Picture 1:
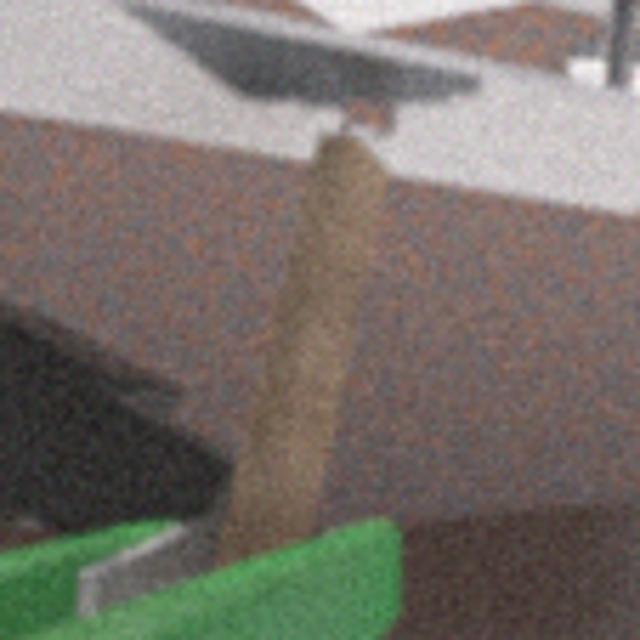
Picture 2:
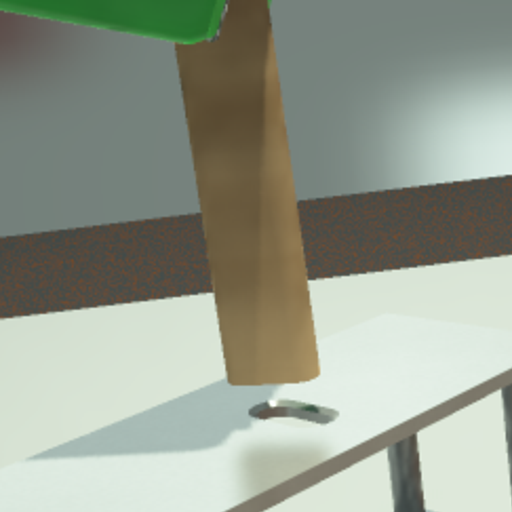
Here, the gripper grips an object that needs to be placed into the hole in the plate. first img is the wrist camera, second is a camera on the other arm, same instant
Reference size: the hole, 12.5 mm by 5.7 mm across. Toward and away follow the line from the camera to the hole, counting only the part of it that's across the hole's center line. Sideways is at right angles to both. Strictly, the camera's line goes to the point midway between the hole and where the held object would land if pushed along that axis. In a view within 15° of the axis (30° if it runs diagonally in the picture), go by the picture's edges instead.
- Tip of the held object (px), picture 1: (353, 153)
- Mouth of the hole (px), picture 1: (366, 123)
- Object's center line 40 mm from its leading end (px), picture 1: (280, 479)
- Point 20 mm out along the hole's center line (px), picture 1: (342, 272)
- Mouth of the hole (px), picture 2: (293, 413)
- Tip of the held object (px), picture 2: (273, 376)
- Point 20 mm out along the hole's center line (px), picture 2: (274, 262)
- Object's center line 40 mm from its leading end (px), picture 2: (227, 68)
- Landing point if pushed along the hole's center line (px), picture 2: (278, 413)
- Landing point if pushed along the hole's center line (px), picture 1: (360, 117)
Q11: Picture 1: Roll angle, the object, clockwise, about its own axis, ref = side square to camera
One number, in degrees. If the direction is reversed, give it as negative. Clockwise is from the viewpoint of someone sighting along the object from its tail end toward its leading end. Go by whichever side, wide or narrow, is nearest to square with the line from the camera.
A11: -28
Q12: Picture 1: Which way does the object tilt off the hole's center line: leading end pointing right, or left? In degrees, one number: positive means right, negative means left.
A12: 3
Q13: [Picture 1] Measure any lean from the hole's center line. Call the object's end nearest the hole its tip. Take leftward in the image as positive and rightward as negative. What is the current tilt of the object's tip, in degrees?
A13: -3°
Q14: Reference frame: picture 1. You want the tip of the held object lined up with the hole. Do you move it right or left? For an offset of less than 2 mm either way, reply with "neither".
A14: neither
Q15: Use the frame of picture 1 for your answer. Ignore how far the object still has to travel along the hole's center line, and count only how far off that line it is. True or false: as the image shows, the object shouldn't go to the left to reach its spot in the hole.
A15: True
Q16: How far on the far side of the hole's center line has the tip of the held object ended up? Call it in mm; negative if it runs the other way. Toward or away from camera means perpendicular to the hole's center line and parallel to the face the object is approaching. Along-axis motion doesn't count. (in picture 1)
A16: -1.7
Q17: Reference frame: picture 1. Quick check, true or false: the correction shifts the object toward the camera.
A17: False
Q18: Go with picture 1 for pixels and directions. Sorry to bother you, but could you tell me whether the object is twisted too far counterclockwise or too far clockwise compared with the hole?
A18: Counterclockwise
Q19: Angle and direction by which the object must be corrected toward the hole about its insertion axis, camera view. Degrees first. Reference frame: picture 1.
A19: 32° clockwise
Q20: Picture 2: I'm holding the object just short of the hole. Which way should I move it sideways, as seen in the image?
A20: Right.
